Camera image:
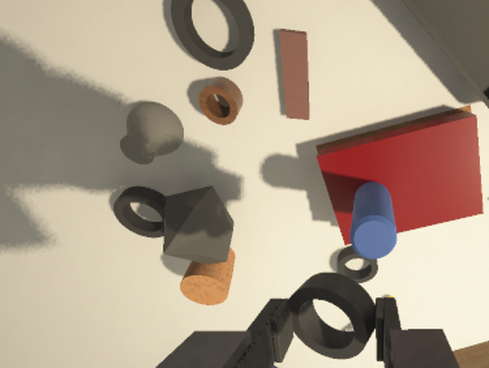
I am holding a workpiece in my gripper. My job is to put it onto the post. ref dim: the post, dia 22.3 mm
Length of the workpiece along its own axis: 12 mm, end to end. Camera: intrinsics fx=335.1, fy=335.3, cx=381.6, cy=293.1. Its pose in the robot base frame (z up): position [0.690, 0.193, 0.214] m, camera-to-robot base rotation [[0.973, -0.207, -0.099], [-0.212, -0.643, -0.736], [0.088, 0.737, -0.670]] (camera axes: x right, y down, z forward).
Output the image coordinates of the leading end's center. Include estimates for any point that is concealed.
(338, 308)

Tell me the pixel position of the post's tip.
(373, 239)

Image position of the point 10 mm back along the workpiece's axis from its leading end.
(327, 323)

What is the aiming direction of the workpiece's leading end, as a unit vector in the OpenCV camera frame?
[0.34, -0.53, 0.78]

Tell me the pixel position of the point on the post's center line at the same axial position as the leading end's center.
(374, 275)

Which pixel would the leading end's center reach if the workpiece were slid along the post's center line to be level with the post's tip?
(344, 268)

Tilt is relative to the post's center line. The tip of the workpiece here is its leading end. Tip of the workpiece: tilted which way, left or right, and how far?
21.1° to the right

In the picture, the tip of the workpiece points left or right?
right

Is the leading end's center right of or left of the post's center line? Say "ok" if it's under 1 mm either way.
left

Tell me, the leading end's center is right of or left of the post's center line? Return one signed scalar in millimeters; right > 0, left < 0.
-13.0

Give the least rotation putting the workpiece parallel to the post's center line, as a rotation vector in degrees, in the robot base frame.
[3, 20, -6]

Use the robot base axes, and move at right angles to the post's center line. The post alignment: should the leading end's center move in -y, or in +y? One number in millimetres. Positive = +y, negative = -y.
+11.0

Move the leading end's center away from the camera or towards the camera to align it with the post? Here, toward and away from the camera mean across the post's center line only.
towards

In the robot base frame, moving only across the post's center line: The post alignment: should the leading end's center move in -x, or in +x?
+x

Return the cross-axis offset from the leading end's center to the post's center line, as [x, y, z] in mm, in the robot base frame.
[17.6, 11.0, -3.0]

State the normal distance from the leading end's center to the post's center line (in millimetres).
21.0 mm
